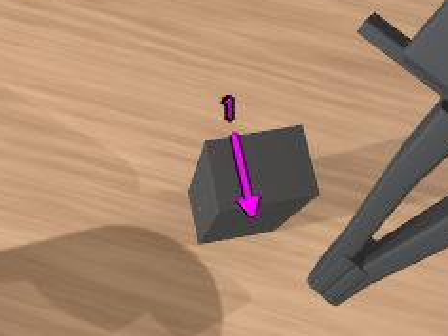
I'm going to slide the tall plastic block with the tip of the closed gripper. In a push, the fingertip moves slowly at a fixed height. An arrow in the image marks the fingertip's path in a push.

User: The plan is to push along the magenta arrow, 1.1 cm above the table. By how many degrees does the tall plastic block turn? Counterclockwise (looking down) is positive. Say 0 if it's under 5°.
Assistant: -54
